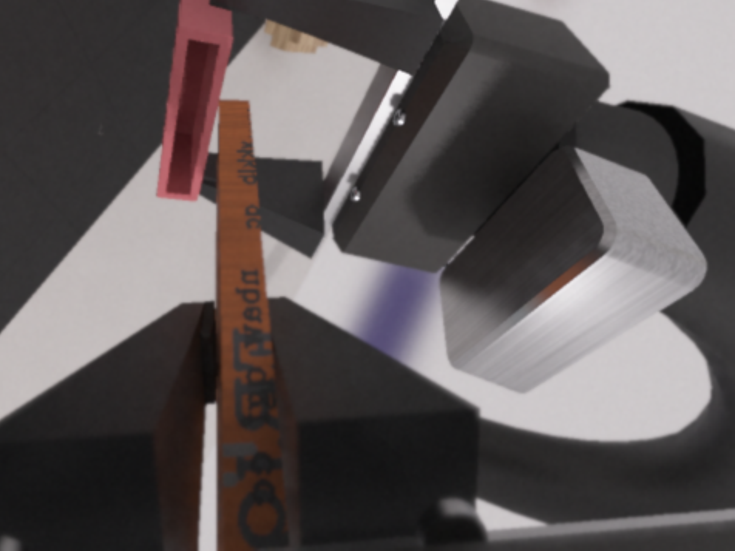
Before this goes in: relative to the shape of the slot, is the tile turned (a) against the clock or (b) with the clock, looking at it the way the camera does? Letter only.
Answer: a

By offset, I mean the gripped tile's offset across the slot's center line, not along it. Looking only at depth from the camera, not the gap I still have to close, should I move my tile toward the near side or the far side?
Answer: Toward the near side.

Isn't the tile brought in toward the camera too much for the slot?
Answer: No

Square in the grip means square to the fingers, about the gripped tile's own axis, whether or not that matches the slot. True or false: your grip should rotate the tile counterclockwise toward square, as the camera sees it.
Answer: True

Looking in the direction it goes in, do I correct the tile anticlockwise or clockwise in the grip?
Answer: anticlockwise

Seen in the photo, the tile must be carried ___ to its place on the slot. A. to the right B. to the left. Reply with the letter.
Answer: B

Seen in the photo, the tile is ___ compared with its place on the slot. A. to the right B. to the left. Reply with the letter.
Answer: A

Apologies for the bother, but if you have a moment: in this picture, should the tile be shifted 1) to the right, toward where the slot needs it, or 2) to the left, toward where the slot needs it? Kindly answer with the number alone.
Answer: 2
